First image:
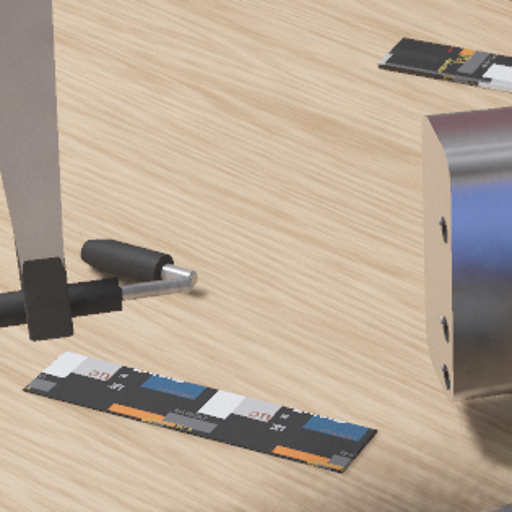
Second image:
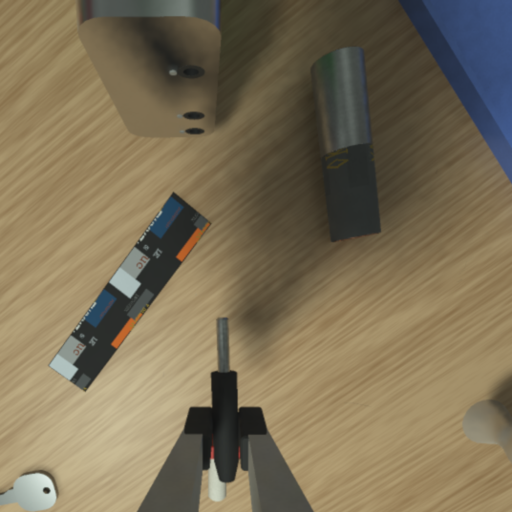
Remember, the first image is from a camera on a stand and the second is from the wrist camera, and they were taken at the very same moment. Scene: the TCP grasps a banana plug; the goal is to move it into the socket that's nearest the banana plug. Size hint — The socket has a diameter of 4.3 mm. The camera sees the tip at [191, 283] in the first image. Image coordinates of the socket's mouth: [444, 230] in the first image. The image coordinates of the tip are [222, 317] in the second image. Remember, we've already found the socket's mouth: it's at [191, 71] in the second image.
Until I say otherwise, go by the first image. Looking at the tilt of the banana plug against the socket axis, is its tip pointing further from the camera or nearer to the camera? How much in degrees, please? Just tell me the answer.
1° further

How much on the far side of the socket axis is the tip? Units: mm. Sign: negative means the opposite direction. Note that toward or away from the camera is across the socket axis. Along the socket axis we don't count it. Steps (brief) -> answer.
The first image: tip at [191, 283], socket at [444, 230]
The second image: tip at [222, 317], socket at [191, 71]
Let g be the gap along the axis, d the offset away from the first image's camera, and s the offset downward in the first image
s ≈ 5.7 mm
In the first image it looks 65.1 mm out along the axis: 0.98 g + 0.19 d = 65.1
In the second image it looks 8.7 mm across the axis (right is positive): -0.84 d + 0.54 s = 8.7
Solving: g = 67.7 mm, d = -6.7 mm
Answer: -6.7

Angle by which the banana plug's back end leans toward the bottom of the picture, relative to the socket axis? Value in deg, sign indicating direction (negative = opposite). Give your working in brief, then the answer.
Tip at [191, 283]
30 mm back along its center line: [70, 300]
If it were straight, that would be at [69, 299]
The difference has a component of 1.6 px toward the bottom of the picture
At about 3.98 px/mm, that's 1.6 / 3.98 = 0.4 mm
Its back end leans asin(0.4 / 30) = 1° that way, so its tip points toward the top of the picture
Answer: 1
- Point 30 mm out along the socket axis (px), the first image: [332, 244]
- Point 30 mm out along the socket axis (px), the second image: [192, 188]
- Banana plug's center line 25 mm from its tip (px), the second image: [224, 393]
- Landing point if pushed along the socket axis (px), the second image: [222, 74]
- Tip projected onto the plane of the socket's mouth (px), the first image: [452, 250]
